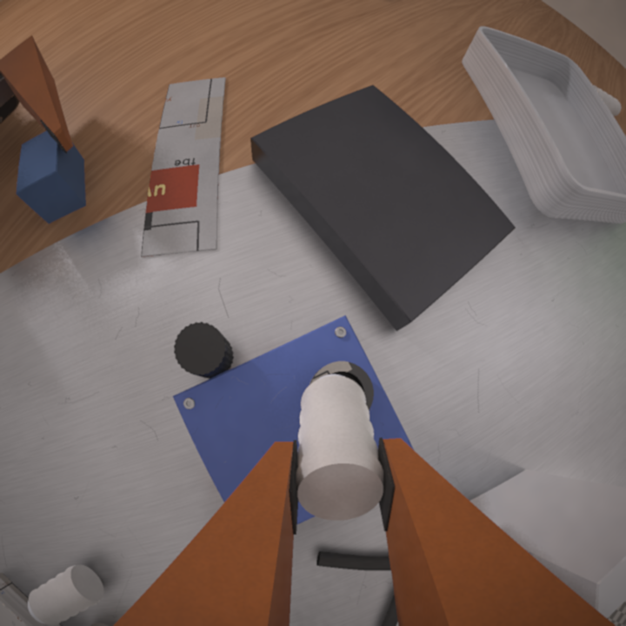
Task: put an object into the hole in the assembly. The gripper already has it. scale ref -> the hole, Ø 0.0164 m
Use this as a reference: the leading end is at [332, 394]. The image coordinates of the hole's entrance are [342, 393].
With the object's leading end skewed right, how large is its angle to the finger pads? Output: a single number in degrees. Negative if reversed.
0
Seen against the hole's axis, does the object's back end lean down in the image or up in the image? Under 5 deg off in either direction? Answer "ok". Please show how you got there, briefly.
Leading end at [332, 394]
30 mm back along its center line: [337, 448]
If it were straight, that would be at [349, 392]
The difference has a component of 56.9 px down in the image
At about 3.75 px/mm, that's 56.9 / 3.75 = 15.2 mm
Its back end leans asin(15.2 / 30) = 30° that way, so its leading end points up in the image
So: Down
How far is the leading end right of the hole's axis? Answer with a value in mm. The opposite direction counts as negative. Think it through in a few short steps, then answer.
Leading end at [332, 394], hole at [342, 393]
Gap along the axis ≈ 6.0 mm
Pushed straight in, it lands at [330, 394]
Its miss has a component of 12.1 px left
Scale that way ≈ 2.74 px/mm
Offset = 12.1 / 2.74 = 4.4 mm
So: -4.4
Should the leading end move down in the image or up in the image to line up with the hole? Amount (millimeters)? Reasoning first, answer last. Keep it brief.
Leading end at [332, 394], hole at [342, 393]
Gap along the axis ≈ 6.0 mm
Pushed straight in, it lands at [330, 394]
Its miss has a component of 0.8 px down in the image
Scale that way ≈ 2.76 px/mm
Offset = 0.8 / 2.76 = 0.3 mm
So: 0.3 mm up
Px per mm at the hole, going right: 2.7
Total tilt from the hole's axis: 31 deg
